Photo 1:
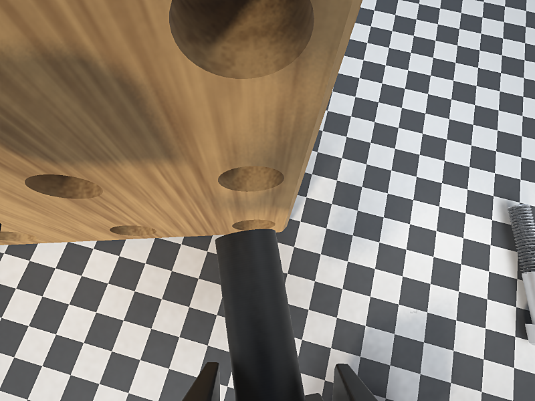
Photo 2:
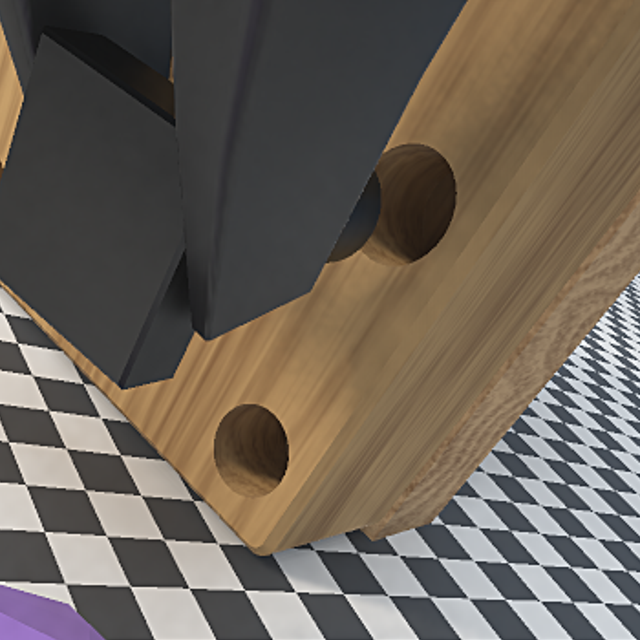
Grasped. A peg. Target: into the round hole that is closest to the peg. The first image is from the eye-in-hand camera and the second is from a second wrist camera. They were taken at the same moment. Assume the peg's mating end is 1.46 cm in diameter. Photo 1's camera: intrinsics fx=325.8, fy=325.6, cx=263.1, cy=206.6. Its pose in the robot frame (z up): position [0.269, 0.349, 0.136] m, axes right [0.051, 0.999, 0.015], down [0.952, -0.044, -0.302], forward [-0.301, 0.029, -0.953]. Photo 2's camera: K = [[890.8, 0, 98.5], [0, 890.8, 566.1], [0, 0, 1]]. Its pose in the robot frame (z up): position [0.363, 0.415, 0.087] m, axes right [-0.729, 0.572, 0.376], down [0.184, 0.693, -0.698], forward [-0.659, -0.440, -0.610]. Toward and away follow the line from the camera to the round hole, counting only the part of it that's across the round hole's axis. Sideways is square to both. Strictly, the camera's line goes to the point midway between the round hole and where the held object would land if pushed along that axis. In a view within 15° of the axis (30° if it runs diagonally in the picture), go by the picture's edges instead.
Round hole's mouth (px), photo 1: (251, 180)
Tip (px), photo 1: (245, 236)
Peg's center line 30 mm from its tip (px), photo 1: (266, 372)
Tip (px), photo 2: (330, 205)
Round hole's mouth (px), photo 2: (401, 206)
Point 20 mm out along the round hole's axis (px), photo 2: (321, 193)
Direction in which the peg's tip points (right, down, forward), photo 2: [0.68, -0.29, 0.68]
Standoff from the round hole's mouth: 13.6 mm
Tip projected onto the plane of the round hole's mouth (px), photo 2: (382, 213)
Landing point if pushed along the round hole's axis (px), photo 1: (243, 183)
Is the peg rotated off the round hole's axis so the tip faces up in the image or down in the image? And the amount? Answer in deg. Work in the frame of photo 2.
Up, 4.9 degrees
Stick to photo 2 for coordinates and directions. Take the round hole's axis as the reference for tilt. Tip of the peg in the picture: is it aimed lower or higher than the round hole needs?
higher
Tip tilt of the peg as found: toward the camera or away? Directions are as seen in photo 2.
As found, the tip is tilted 5.1° away from the camera.
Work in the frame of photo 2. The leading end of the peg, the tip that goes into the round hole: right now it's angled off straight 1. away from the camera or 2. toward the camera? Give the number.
1
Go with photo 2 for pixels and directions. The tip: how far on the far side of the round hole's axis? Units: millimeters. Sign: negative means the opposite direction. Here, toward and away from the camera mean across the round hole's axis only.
2.6
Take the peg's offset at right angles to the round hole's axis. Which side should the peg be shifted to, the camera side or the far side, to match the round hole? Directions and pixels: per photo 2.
The camera side, 2.6 mm.
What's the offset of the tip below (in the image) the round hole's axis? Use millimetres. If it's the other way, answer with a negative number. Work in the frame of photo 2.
1.3
